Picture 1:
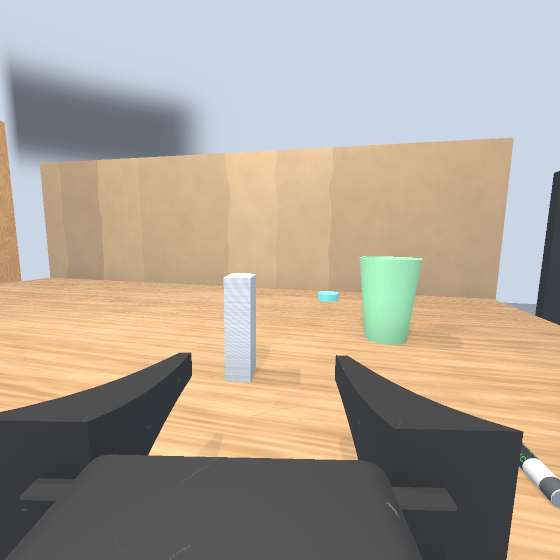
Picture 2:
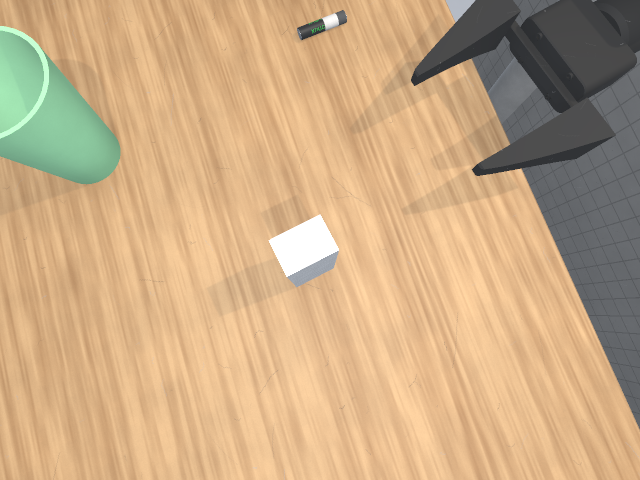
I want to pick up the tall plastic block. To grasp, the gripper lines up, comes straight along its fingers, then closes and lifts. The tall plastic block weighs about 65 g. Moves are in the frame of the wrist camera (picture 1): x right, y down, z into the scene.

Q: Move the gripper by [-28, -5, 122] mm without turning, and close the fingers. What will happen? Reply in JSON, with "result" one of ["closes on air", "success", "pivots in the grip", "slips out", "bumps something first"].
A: {"result": "success"}

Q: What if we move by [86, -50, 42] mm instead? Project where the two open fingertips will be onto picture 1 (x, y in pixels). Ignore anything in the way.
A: [343, 267] and [456, 269]

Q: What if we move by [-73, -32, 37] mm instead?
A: [94, 296] and [207, 297]

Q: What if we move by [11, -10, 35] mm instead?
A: [226, 331] and [343, 333]

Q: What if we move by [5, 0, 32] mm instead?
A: [214, 349] and [332, 351]

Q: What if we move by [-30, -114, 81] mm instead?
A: [184, 188] and [276, 189]

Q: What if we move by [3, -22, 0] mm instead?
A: [197, 319] and [340, 321]

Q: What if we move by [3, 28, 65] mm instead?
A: [222, 376] and [322, 378]

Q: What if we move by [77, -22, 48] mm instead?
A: [329, 310] and [438, 312]
